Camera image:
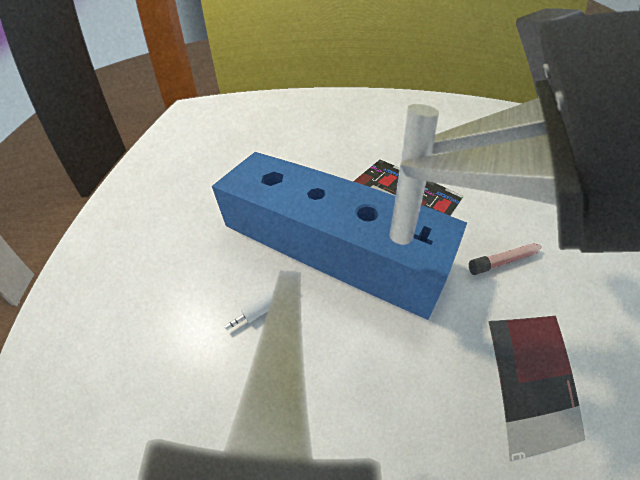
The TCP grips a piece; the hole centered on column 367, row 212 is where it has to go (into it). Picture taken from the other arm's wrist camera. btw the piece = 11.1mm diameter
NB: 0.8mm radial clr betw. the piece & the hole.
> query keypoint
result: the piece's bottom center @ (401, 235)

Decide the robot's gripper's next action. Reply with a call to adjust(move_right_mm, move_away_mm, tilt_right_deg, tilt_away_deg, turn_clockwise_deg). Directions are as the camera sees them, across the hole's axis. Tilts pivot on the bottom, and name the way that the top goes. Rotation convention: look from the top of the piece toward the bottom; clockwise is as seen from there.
adjust(-18.7, 34.7, -1, -2, 0)

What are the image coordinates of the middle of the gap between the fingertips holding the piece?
(408, 159)

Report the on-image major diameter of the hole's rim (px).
22

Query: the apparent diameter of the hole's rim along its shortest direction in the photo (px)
15

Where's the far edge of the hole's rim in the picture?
(369, 205)

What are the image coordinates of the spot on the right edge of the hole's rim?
(378, 213)

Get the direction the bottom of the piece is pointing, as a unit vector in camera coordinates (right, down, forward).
[0.03, 0.69, 0.72]

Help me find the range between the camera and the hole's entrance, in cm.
18.6 cm

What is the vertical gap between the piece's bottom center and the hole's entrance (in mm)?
20.5

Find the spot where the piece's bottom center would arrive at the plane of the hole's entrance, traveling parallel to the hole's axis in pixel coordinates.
(395, 263)
